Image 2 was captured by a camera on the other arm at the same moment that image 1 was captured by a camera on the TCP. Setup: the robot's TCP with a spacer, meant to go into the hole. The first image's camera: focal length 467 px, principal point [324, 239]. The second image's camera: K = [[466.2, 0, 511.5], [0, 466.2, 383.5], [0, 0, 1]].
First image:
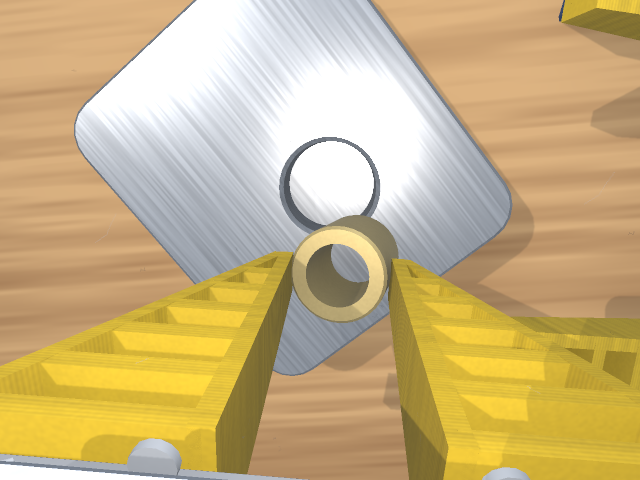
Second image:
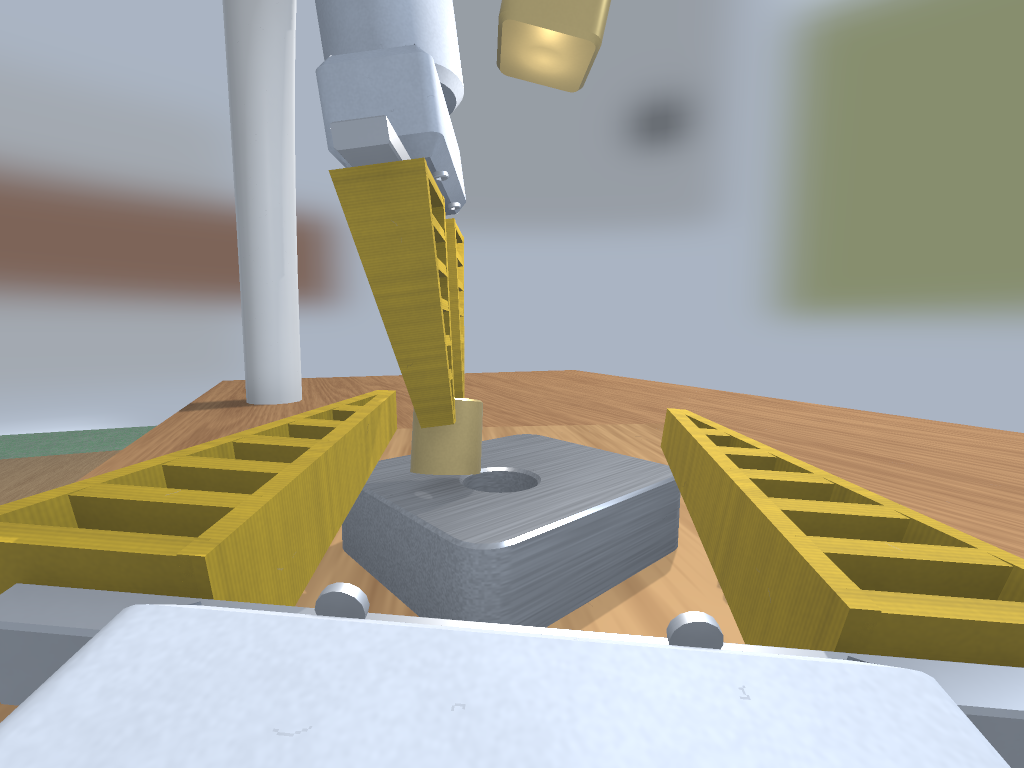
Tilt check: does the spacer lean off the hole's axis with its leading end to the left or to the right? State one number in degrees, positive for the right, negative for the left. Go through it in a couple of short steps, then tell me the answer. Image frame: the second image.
Leading end at [445, 471]
10 mm back along its center line: [447, 443]
If it were straight, that would be at [445, 444]
The difference has a component of 1.1 px to the right
At about 2.86 px/mm, that's 1.1 / 2.86 = 0.4 mm
Its tail end leans asin(0.4 / 10) = 2° that way, so its leading end points to the left
=> -2
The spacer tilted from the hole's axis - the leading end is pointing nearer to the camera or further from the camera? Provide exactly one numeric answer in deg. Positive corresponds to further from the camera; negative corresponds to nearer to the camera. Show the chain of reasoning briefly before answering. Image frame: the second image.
If it were straight, the spacer would be seen about 73° from end-on
It's seen about 85° from end-on
Its tail end leans 85 - 73 = 12° further from the camera, so its leading end points nearer to the camera
=> -12
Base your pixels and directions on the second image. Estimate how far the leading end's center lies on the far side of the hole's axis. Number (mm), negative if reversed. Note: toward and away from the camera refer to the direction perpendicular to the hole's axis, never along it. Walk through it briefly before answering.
Leading end at [445, 471], hole at [500, 478]
Gap along the axis ≈ 5.4 mm
Pushed straight in, it lands at [445, 486]
Its miss has a component of 7.0 px nearer to the camera
Scale that way ≈ 0.88 px/mm
Offset = 7.0 / 0.88 = 8.0 mm
=> -8.0
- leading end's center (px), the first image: [357, 256]
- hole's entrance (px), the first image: [329, 188]
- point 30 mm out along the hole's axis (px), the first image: [324, 199]
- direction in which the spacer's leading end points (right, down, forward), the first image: [0.26, -0.16, 0.95]
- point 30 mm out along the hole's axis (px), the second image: [500, 399]
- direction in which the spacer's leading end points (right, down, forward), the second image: [-0.03, 0.99, -0.11]
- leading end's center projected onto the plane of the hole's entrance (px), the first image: [356, 252]
